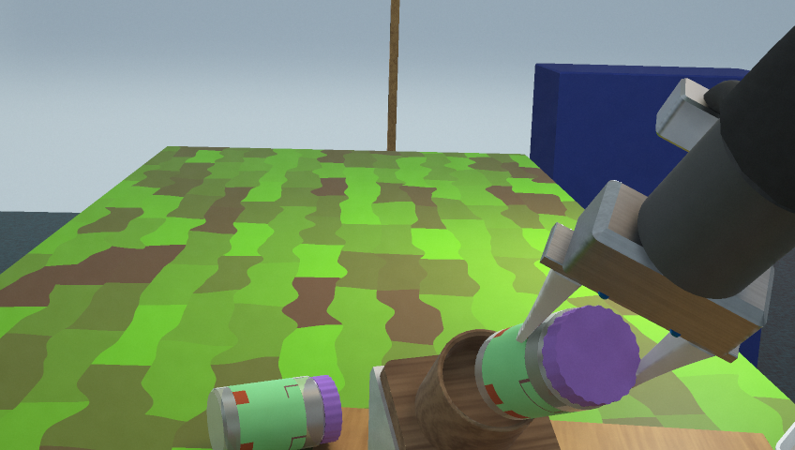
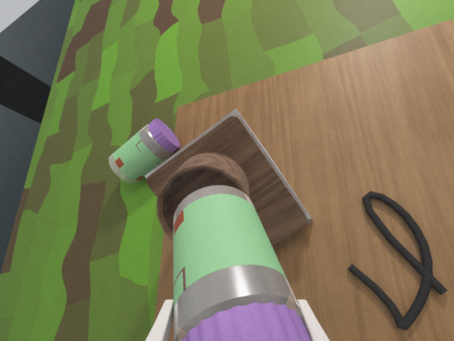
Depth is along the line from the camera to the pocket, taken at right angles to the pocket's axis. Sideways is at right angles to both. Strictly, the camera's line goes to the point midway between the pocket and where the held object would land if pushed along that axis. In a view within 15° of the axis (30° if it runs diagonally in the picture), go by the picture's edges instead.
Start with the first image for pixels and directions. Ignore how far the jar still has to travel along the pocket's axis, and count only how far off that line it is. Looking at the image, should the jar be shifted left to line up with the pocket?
Yes

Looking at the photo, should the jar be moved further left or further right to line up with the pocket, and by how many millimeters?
Further left, 7.7 mm

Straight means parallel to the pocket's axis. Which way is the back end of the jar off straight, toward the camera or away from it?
Toward the camera, by 12°.

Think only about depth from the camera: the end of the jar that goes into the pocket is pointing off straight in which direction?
Away from the camera

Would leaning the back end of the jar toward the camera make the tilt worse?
Yes

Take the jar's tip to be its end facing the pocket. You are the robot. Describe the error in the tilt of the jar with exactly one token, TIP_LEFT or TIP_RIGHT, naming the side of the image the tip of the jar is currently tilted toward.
TIP_LEFT

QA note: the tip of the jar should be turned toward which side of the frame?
Right
